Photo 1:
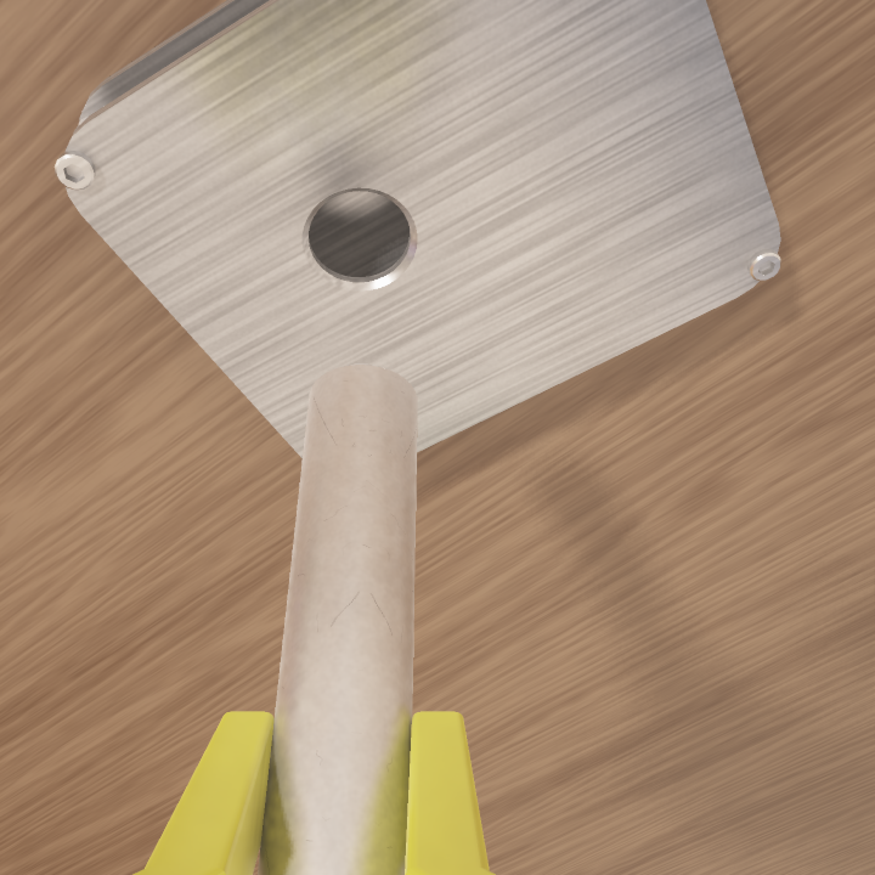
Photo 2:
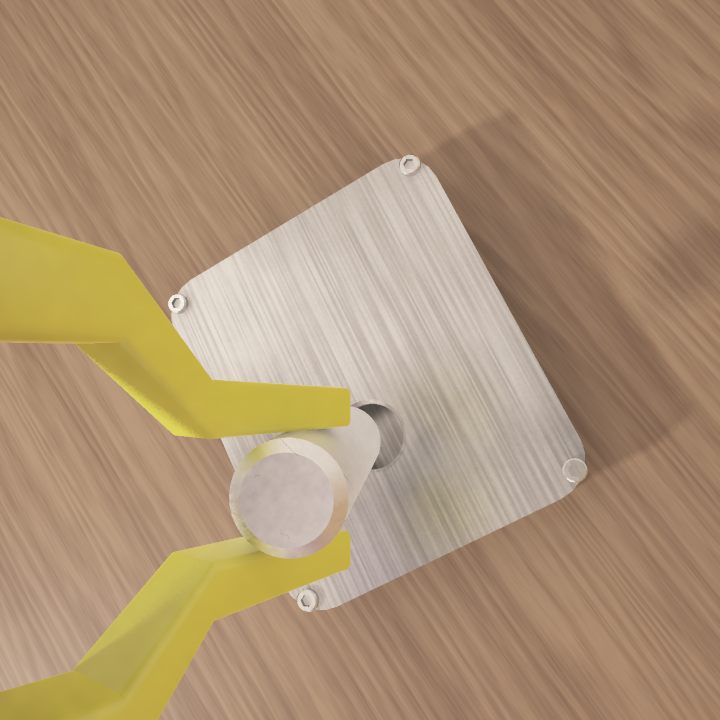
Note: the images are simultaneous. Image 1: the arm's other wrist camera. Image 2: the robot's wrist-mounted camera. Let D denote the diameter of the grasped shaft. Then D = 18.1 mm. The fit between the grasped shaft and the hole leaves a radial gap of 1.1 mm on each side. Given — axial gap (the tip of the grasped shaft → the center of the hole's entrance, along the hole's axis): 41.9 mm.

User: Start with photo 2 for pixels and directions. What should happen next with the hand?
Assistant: Swing the grasped shaft's tail end 11° left and 7° up in the image, pivoting on its leading end. Move the grasped shaft 5.1 mm left and 1.9 mm up in the image. Then push it straight in.
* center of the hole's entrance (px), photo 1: (360, 241)
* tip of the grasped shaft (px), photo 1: (364, 392)
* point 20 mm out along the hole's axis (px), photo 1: (365, 295)
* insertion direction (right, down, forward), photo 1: [-0.11, -0.65, 0.75]
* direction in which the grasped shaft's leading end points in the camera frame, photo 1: [0.00, -0.79, 0.61]
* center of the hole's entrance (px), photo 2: (370, 436)
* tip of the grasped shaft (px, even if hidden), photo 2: (345, 440)
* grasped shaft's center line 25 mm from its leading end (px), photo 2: (334, 452)
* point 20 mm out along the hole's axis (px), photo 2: (351, 434)
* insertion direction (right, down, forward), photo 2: [0.28, 0.11, 0.95]
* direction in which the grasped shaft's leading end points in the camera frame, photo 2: [0.09, 0.00, 1.00]
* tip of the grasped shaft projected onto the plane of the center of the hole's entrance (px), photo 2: (386, 442)
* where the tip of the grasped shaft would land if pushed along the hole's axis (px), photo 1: (352, 264)
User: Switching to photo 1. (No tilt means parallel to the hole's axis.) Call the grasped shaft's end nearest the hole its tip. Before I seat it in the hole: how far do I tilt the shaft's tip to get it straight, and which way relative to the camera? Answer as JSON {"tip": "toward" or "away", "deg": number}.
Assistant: {"tip": "away", "deg": 11}
